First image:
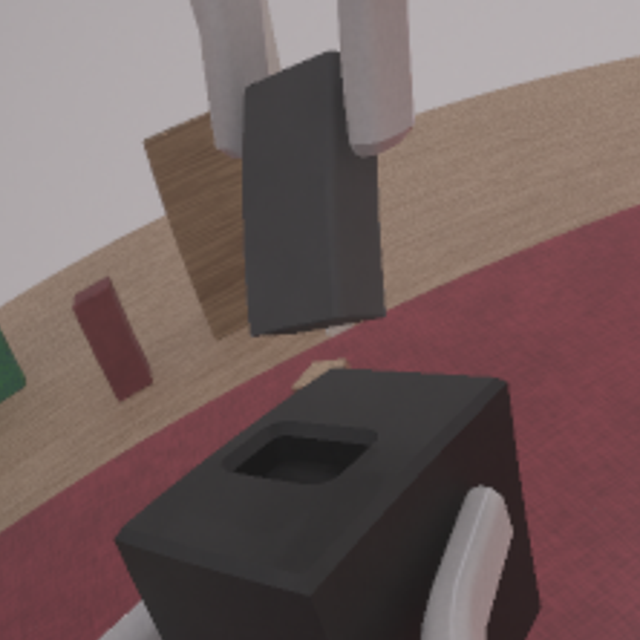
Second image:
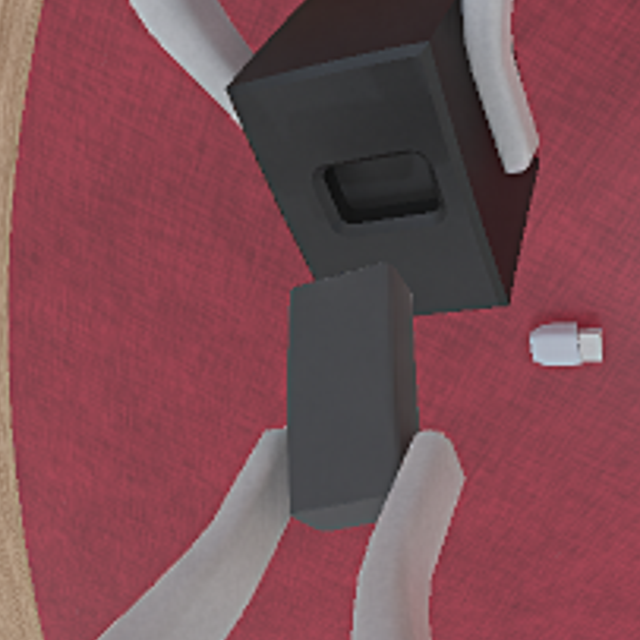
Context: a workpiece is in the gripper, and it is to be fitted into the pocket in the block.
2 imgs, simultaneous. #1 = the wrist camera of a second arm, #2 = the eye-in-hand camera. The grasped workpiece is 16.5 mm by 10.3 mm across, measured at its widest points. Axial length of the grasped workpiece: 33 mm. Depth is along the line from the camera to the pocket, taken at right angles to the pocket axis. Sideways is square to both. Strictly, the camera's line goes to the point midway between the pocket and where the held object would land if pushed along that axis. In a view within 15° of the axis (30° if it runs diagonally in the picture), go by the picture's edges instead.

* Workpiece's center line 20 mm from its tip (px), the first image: x=308, y=170
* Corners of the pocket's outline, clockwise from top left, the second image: x=316, y=175, x=419, y=157, x=440, y=217, x=341, y=232
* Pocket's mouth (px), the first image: x=297, y=449
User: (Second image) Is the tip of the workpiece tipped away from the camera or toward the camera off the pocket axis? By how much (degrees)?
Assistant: 9° toward
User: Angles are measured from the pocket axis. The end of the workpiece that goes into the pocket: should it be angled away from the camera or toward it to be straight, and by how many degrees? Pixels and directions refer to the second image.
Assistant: Away from the camera, 9°
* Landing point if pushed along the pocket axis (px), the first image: x=338, y=429
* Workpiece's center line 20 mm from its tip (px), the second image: x=353, y=421
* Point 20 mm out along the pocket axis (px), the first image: x=262, y=297
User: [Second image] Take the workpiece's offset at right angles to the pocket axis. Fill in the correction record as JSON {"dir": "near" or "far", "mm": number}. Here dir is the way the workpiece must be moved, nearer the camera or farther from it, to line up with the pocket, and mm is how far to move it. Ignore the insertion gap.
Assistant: {"dir": "near", "mm": 6.4}
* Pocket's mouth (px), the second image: x=378, y=196
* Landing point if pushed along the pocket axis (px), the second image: x=376, y=229
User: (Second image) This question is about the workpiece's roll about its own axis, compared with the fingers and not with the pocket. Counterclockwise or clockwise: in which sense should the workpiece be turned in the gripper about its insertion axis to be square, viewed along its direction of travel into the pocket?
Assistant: Counterclockwise
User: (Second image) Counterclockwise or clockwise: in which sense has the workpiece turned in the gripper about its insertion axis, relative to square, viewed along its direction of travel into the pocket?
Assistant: Clockwise
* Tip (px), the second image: x=351, y=291
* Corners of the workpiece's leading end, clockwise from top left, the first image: x=245, y=337, x=339, y=318, x=391, y=316, x=298, y=333
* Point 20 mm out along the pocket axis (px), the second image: x=339, y=286
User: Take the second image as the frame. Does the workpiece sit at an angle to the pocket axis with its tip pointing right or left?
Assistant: Left
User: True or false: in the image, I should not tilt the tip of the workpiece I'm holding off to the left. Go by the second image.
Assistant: True
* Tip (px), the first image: x=316, y=326
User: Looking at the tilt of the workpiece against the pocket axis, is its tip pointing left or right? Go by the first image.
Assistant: Left
